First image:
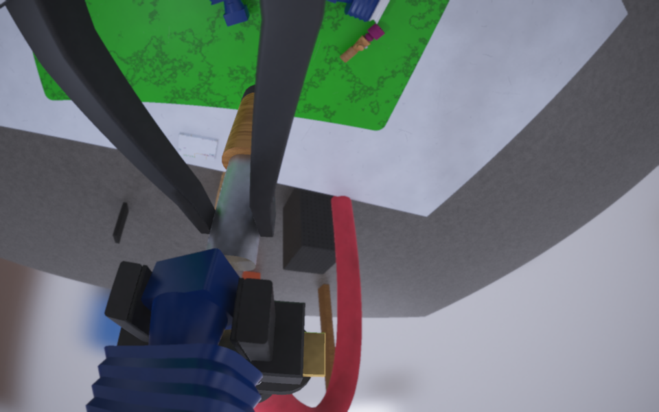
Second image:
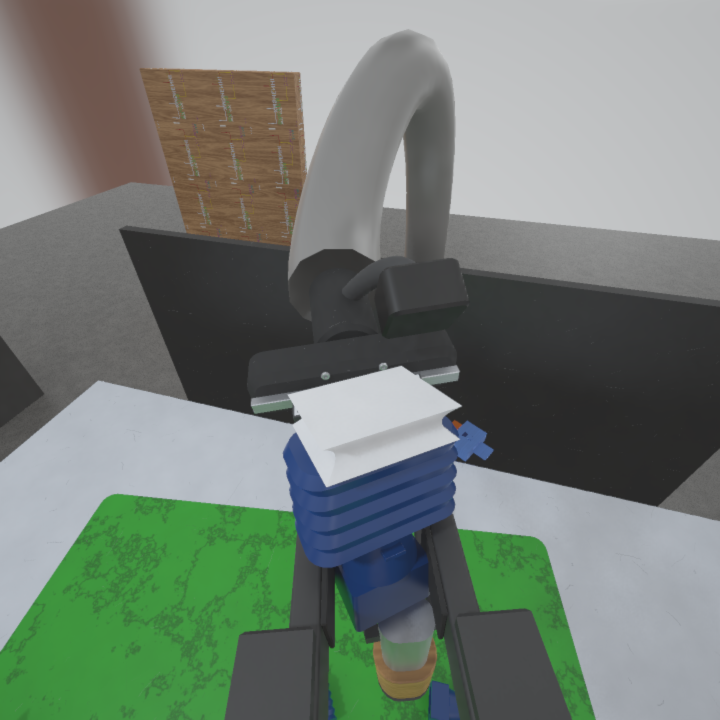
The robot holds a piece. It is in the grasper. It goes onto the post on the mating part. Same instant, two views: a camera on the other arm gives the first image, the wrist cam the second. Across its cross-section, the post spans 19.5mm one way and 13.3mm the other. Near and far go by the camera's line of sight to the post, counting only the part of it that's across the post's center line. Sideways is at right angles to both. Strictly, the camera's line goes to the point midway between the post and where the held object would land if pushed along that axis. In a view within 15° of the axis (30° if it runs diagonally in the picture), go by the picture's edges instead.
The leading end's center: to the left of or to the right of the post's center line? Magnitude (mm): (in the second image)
left, 8 mm
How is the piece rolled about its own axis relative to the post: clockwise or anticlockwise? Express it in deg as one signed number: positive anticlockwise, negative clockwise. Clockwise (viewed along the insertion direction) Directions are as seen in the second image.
23
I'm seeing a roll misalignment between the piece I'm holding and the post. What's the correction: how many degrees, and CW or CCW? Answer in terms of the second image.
23° CW
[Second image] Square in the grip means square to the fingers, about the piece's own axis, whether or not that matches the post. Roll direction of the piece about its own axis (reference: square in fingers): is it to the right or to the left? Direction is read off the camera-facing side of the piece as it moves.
right
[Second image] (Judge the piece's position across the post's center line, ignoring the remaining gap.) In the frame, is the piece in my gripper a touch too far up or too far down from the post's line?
up
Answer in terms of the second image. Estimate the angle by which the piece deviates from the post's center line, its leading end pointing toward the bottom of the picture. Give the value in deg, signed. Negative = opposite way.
18
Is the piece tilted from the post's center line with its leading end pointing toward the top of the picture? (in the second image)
no
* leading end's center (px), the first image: (200, 275)
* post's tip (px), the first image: (229, 263)
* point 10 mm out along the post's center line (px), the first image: (225, 288)
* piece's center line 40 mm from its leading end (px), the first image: (171, 387)
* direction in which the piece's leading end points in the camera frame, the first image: [-0.05, -0.60, 0.80]
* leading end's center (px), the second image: (380, 586)
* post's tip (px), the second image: (406, 618)
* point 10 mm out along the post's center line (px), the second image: (406, 609)
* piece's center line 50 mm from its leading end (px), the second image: (373, 466)
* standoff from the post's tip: 9 mm
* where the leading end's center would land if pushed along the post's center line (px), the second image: (381, 595)
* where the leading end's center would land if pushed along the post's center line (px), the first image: (205, 251)
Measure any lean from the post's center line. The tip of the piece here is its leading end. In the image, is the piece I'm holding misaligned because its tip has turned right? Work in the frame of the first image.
Yes
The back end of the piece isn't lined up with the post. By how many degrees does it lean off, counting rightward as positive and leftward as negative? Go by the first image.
-4°
